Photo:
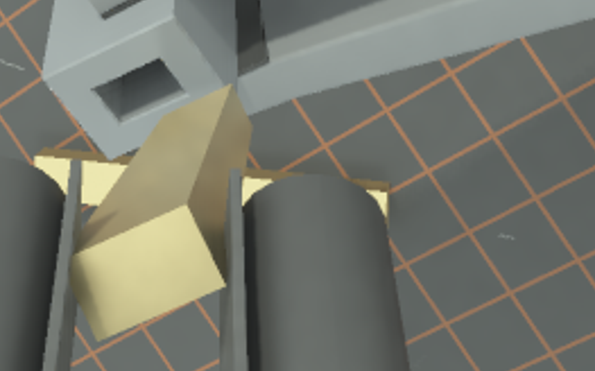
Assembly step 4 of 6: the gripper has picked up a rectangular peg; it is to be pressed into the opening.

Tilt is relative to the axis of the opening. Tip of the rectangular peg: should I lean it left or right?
Left.
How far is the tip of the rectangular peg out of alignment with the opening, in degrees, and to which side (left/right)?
5 degrees, right
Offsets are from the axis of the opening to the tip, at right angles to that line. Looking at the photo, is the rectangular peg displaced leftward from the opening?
No
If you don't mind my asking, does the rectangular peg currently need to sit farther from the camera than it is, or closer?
farther
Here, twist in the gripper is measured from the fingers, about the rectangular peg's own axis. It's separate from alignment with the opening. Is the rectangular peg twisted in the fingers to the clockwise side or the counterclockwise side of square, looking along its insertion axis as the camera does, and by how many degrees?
the counterclockwise side, 29 degrees
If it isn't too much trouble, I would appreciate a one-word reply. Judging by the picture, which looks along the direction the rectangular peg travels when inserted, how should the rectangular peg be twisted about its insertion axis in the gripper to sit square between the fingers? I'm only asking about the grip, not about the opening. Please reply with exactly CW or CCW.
CW
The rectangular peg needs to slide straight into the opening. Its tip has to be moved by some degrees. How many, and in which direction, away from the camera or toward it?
32 degrees, toward the camera.
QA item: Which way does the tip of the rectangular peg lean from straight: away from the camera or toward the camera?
The tip leans 32° away from the camera.
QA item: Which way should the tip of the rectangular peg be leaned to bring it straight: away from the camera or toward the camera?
The tip should be leaned 32° toward the camera.
